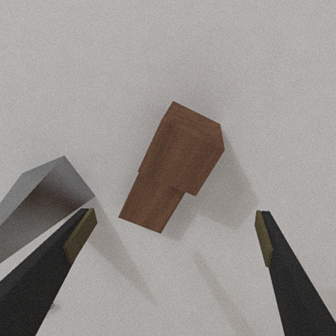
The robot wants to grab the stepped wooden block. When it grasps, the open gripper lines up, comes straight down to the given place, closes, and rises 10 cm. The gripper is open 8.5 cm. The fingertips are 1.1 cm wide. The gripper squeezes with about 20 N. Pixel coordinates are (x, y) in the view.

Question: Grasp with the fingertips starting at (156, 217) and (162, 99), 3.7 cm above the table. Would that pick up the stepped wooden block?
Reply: Yes
